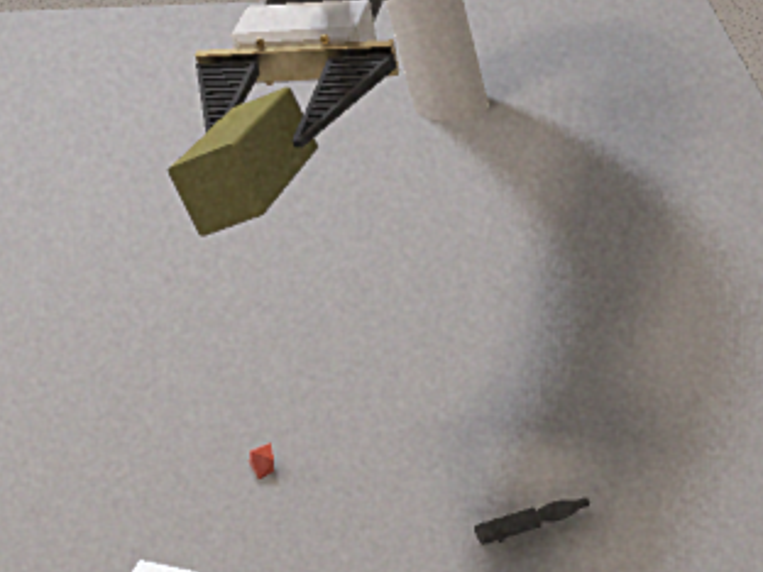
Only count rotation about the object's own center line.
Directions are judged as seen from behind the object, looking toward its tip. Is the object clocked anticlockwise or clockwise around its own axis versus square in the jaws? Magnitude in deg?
clockwise, 19°
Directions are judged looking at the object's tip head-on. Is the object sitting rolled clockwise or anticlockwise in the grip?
anticlockwise
